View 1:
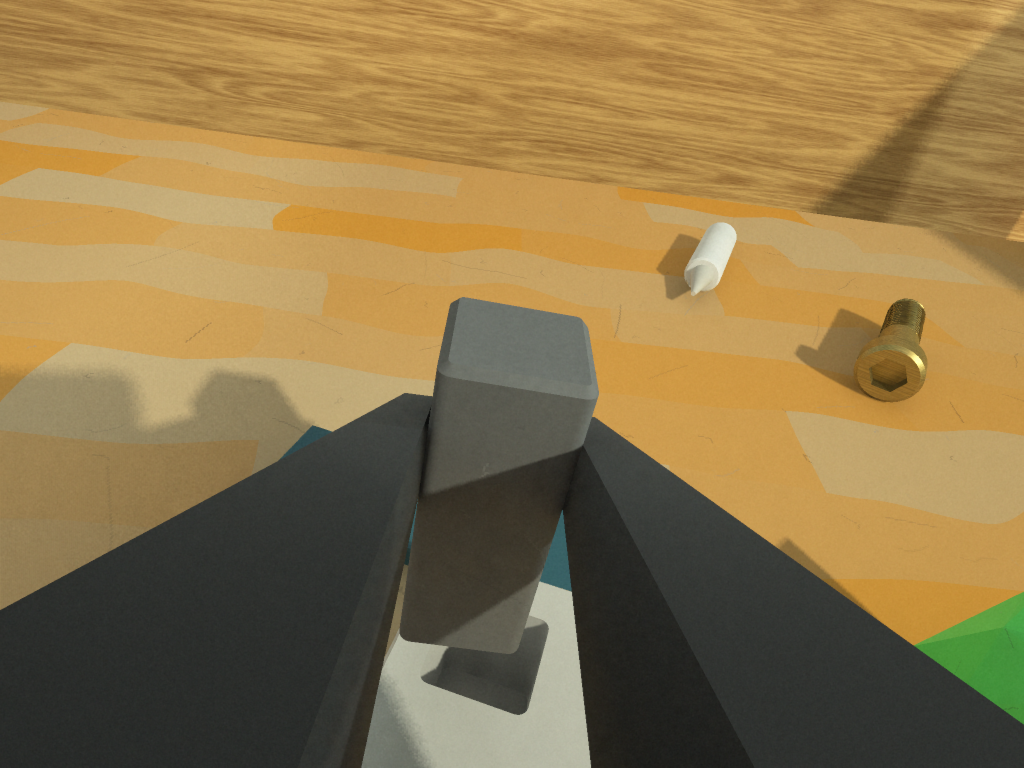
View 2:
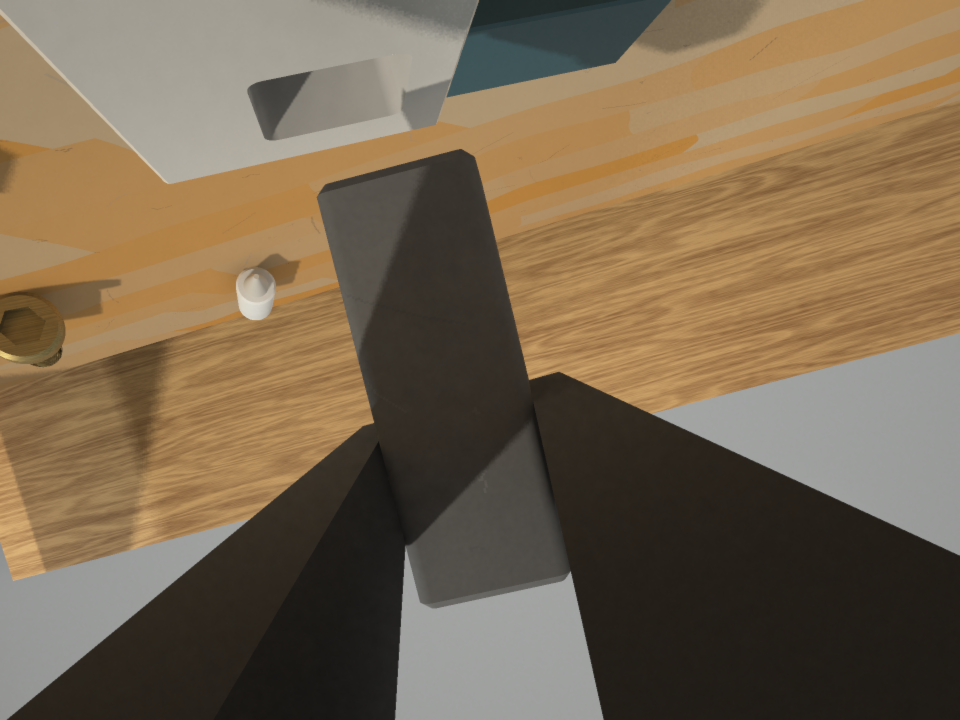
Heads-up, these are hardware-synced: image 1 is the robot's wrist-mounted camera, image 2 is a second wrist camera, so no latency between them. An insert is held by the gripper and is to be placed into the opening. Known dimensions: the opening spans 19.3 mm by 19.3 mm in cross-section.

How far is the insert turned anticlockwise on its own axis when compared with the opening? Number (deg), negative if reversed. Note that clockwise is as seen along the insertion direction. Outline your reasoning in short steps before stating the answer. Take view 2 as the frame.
Across its leading end, its midline runs from (341, 197) to (467, 164)
Matched to the opening, that would run from (338, 194) to (467, 168)
So it's rolled about 14° anticlockwise
Answer: 14
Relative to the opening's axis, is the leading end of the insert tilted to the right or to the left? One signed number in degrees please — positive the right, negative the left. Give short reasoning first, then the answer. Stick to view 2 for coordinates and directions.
Leading end at (404, 181)
50 mm back along its center line: (496, 555)
If it were straight, that would be at (510, 553)
The difference has a component of 14.3 px to the left
At about 7.6 px/mm, that's 14.3 / 7.6 = 1.9 mm
Its back end leans asin(1.9 / 50) = 2° that way, so its leading end points to the right
Answer: 2
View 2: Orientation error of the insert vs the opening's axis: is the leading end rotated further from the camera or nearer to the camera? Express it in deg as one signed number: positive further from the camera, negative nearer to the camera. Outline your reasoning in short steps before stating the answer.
Leading end at (404, 181)
50 mm back along its center line: (496, 555)
If it were straight, that would be at (510, 553)
The difference has a component of 1.9 px further from the camera
At about 2.37 px/mm, that's 1.9 / 2.37 = 0.8 mm
Its back end leans asin(0.8 / 50) = 1° that way, so its leading end points nearer to the camera
Answer: -1
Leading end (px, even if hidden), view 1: (462, 601)
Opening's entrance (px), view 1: (487, 649)
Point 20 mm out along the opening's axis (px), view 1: (502, 577)
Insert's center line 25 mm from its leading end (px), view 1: (486, 494)
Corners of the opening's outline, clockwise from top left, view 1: (454, 590), (550, 622), (525, 718), (416, 679)
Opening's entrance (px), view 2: (333, 100)
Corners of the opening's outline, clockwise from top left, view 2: (244, 84), (413, 50), (401, 113), (266, 142)
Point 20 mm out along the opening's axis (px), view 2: (377, 254)
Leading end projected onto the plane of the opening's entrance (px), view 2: (377, 88)
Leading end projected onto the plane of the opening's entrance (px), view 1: (455, 642)
